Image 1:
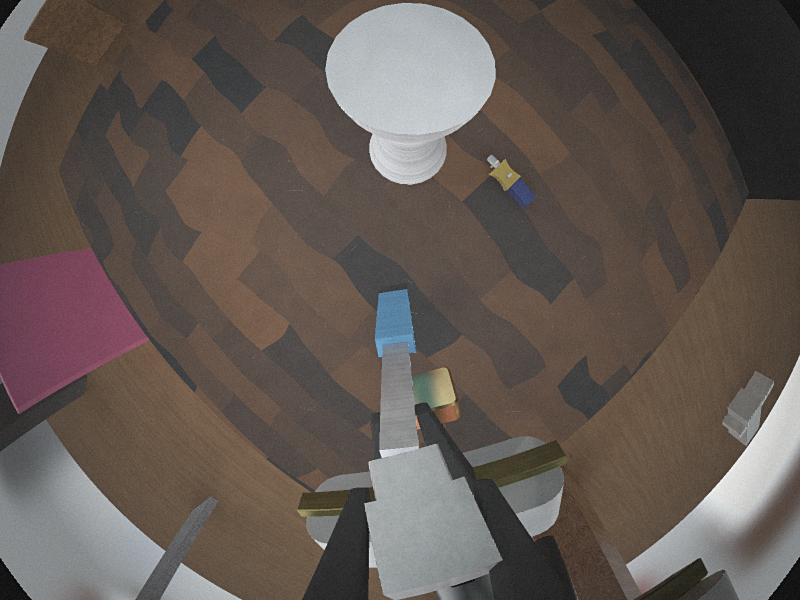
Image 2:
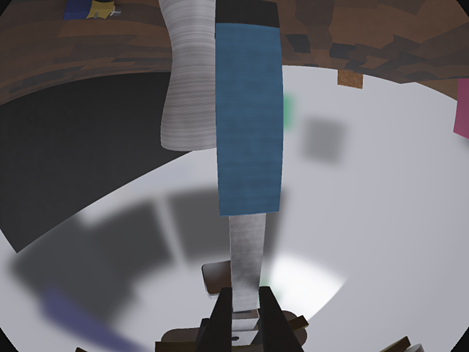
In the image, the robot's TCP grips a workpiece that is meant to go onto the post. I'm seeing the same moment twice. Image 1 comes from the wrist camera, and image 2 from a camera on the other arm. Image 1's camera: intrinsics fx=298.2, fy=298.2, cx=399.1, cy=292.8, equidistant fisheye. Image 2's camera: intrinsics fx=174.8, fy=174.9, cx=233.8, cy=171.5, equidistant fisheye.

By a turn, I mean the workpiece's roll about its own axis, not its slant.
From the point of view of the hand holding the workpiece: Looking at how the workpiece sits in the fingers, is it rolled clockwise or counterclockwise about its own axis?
Counterclockwise
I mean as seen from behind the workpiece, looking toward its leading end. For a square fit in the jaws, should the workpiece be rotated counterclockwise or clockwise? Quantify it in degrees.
7 degrees clockwise
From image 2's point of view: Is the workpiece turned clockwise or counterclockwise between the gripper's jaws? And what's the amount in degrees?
7 degrees clockwise
